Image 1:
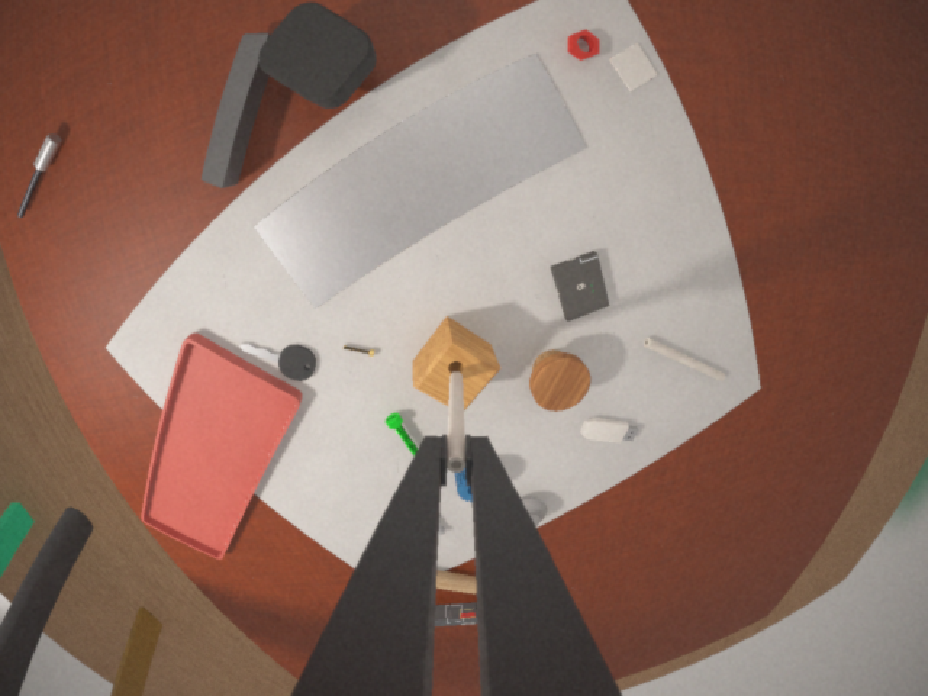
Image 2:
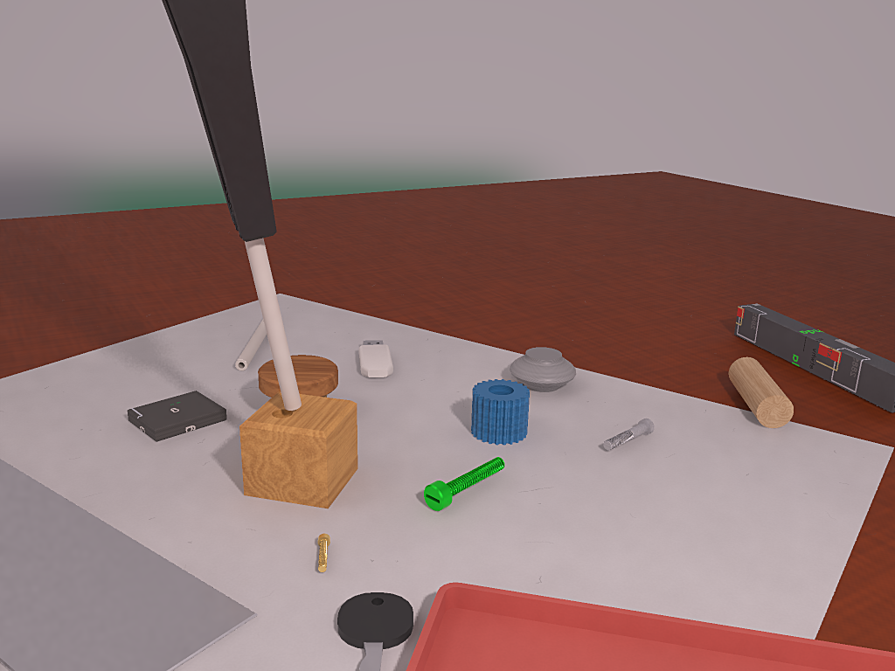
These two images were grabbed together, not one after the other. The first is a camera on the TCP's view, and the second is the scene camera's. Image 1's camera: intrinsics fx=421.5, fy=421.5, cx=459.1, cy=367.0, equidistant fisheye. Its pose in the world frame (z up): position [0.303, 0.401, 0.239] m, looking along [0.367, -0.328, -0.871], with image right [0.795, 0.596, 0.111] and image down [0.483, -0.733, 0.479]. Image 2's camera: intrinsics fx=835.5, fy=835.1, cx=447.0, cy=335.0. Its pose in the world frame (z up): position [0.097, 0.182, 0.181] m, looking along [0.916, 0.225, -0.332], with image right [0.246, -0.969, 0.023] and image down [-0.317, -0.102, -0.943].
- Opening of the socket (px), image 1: (455, 367)
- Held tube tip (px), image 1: (456, 377)
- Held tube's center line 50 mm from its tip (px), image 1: (456, 415)
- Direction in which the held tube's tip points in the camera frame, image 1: [-0.01, -0.31, 0.95]
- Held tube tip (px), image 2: (293, 405)
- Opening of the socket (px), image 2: (282, 413)
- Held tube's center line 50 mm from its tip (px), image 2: (267, 298)
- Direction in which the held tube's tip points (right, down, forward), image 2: [0.11, 0.87, 0.48]
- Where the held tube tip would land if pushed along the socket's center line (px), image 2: (293, 412)
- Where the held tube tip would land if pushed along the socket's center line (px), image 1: (455, 375)
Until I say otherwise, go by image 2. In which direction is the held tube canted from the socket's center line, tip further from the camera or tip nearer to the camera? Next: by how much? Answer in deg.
Further, 7.9°
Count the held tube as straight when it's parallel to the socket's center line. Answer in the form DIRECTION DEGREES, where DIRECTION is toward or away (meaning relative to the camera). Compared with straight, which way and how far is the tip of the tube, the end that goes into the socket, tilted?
away 7.9
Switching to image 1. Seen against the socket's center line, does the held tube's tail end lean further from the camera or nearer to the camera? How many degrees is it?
Nearer, 11.4°
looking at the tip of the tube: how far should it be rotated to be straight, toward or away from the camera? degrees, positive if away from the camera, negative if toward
-11.4°
